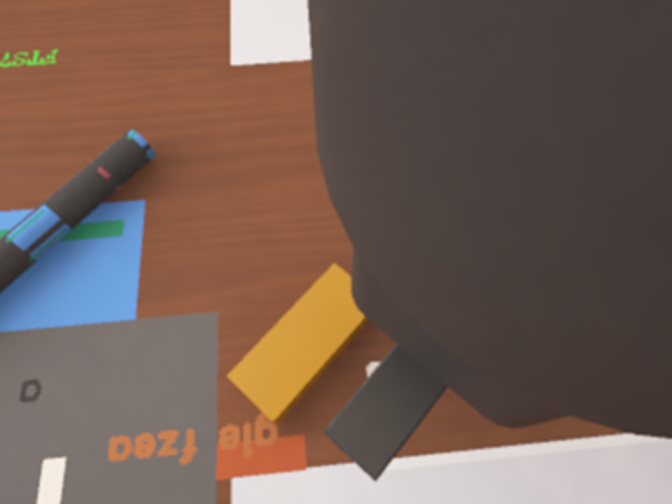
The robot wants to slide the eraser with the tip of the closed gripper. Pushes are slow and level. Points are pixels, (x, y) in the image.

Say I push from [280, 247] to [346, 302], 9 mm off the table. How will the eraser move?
It slides, and turns clockwise by about 25° (seen from above).
